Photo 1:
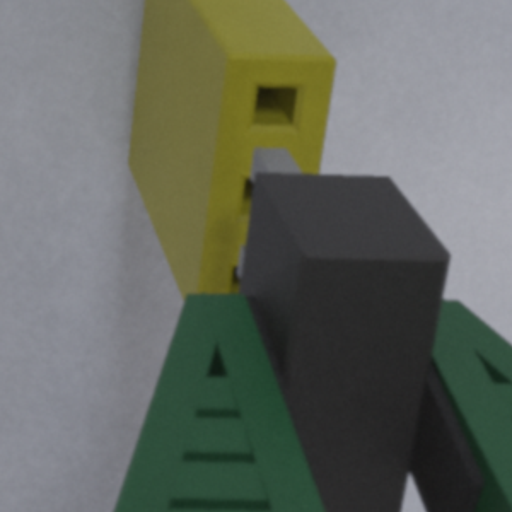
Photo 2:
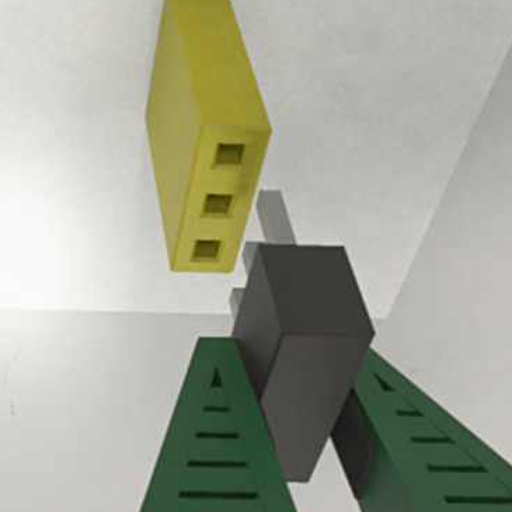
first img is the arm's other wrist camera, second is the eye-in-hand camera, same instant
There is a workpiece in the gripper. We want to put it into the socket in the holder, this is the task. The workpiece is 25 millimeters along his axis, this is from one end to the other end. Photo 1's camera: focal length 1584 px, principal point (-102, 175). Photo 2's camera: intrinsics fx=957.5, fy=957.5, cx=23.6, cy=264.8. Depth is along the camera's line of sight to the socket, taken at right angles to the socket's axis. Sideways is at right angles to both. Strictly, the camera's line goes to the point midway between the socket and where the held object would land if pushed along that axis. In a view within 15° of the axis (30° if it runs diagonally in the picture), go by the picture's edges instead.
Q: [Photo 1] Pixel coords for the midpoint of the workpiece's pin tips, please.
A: (254, 259)
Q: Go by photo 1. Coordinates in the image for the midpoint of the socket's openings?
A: (263, 199)
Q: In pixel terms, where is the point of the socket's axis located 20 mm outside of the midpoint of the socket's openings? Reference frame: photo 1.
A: (330, 314)
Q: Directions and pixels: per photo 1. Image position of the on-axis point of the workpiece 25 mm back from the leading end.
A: (346, 434)
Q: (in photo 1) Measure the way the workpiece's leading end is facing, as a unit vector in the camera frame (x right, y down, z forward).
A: [-0.02, -0.39, 0.92]
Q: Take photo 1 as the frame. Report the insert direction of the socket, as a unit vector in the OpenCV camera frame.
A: [-0.02, -0.39, 0.92]
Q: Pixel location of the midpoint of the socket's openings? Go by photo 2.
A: (218, 206)
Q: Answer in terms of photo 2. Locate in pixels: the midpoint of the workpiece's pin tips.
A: (253, 248)
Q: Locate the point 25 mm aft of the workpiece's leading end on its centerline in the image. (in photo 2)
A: (296, 414)
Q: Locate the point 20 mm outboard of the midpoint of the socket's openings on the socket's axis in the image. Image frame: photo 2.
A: (245, 320)
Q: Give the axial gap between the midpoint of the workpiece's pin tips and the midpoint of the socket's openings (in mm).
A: 9 mm
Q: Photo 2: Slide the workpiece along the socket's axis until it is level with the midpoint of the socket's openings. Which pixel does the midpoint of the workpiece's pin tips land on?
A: (240, 200)
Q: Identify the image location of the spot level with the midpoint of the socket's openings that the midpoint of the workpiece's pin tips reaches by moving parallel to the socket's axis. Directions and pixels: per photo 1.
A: (229, 211)
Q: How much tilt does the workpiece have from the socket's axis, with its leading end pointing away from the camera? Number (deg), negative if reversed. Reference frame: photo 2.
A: 0
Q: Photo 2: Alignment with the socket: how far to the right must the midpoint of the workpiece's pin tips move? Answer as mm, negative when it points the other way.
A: -3
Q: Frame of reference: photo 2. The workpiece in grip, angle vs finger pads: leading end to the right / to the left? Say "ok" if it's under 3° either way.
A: ok
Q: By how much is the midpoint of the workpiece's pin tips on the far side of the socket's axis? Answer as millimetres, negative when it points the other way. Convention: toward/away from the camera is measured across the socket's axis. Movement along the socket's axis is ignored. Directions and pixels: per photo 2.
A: 0
